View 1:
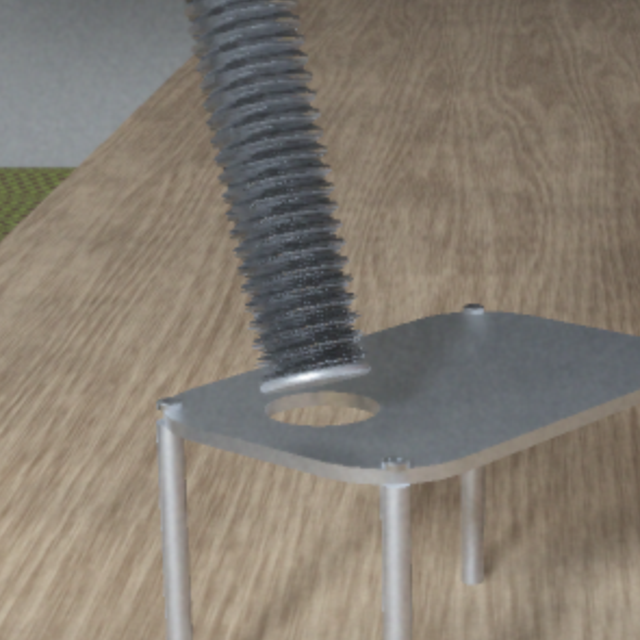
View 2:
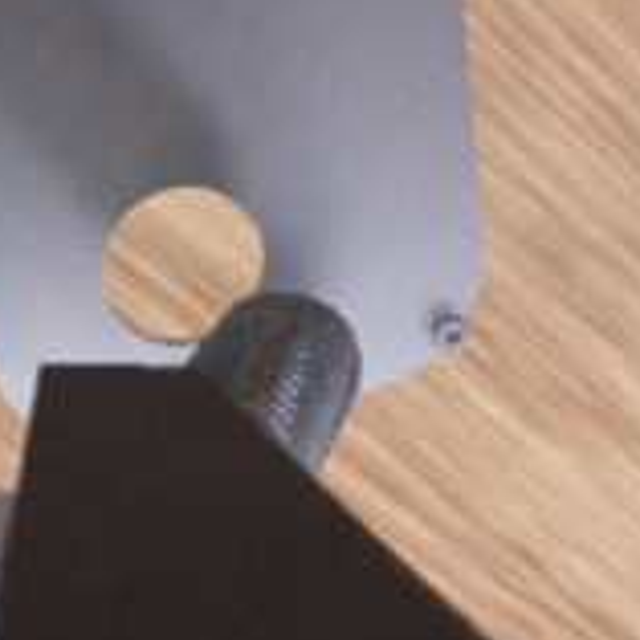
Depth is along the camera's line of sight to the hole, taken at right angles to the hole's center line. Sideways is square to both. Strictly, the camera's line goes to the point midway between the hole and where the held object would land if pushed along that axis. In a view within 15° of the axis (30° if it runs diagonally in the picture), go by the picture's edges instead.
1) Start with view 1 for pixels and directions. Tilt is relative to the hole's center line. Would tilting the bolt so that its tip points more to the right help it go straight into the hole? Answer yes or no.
no

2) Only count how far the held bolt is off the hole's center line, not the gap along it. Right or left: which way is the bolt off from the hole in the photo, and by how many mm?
Left, 1 mm

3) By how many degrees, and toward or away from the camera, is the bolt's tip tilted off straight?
19 degrees, toward the camera.

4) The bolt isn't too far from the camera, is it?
No, it isn't.
